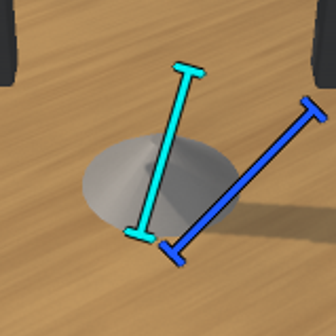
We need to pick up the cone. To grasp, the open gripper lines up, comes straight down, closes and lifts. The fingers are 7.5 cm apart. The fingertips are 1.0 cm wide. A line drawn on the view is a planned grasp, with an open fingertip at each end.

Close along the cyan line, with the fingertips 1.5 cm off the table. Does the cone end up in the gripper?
No
